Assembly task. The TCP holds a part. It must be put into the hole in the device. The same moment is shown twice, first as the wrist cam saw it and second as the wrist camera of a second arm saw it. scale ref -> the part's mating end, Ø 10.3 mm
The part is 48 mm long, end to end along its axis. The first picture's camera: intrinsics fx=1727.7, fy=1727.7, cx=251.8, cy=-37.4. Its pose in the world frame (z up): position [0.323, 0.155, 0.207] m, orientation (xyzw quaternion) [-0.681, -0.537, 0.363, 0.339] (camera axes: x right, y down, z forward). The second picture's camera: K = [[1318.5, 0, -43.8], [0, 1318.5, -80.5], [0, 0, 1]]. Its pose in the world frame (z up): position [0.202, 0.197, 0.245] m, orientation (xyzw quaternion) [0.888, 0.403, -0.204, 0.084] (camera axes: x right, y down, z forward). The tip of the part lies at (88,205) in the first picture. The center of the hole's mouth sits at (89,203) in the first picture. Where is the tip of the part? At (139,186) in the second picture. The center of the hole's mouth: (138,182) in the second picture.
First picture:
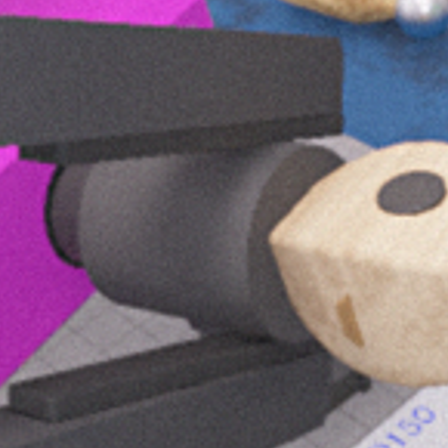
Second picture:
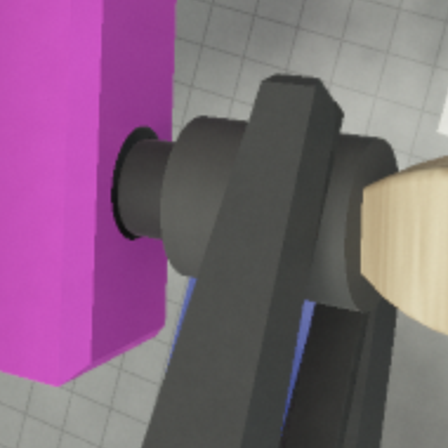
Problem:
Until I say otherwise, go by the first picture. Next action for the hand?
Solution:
It's lined up and straight, so guide it straight in.
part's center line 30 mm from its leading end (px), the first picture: (354,251)
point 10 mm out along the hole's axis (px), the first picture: (171,217)
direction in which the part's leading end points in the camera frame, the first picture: [-0.79, -0.04, 0.62]
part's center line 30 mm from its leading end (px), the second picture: (424,232)
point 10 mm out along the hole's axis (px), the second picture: (225,196)
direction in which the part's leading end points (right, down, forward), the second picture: [-0.81, -0.03, 0.58]
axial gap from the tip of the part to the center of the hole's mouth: 0 mm
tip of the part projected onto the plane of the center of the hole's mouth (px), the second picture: (138,185)
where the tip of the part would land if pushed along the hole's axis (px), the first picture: (87,205)
